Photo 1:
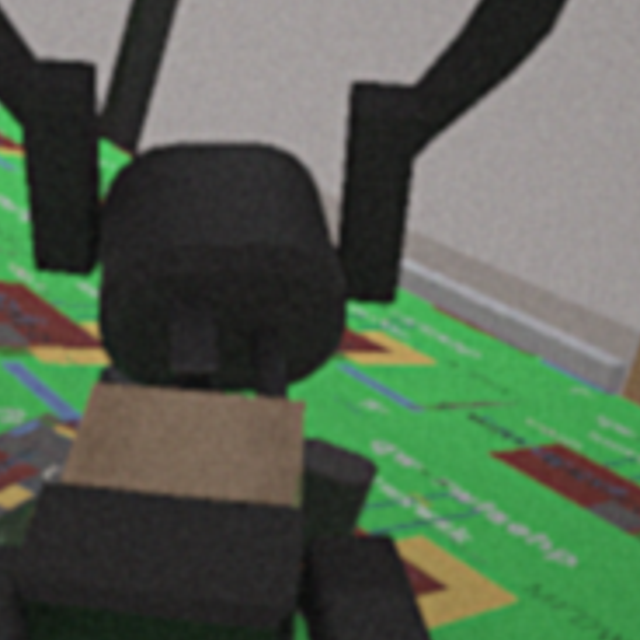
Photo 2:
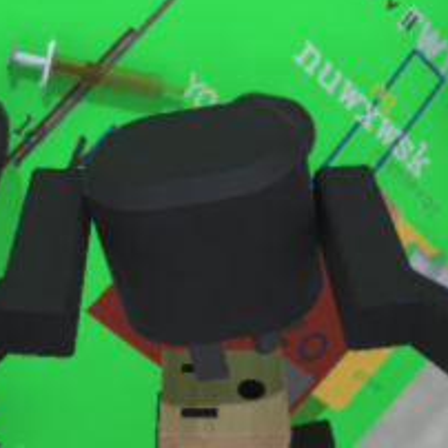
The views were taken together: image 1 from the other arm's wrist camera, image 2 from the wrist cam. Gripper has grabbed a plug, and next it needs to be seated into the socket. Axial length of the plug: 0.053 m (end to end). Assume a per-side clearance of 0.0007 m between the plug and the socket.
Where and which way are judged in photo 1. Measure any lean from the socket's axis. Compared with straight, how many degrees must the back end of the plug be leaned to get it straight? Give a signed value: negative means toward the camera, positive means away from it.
-4°
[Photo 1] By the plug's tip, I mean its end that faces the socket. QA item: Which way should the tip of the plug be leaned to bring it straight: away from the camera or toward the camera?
The tip should be leaned 4° away from the camera.
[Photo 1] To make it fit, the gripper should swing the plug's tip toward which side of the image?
Left
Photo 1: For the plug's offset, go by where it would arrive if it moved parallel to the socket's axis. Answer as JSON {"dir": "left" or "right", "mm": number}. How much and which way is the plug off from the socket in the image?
{"dir": "right", "mm": 2.7}
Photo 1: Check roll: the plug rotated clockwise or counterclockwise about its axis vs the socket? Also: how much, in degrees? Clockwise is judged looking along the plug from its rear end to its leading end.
counterclockwise, 2°
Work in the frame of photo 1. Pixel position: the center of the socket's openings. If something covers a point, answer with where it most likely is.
[200, 457]
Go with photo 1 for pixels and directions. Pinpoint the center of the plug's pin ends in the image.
[231, 407]
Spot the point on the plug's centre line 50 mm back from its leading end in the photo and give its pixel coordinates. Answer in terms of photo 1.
[212, 215]
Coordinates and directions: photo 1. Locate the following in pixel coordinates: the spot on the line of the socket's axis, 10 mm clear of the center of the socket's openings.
[211, 404]
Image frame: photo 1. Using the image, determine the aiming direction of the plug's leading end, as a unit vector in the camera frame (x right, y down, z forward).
[0.00, 0.47, -0.88]
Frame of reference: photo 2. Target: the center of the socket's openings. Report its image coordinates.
[223, 390]
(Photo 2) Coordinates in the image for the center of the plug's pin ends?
[237, 352]
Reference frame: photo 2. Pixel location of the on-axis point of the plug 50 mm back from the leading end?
[192, 157]
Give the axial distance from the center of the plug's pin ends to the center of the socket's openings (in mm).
11.4 mm
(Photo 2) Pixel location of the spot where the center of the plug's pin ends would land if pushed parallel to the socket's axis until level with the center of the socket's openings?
[235, 384]
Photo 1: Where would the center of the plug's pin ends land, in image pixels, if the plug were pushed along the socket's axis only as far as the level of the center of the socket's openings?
[219, 467]
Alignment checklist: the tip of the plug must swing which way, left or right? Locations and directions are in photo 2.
left
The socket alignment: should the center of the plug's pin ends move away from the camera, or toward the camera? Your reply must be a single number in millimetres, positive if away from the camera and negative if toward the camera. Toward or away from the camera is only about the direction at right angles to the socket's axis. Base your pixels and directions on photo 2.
-1.7
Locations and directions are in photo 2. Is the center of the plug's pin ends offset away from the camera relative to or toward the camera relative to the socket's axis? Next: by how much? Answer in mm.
away, 1.7 mm
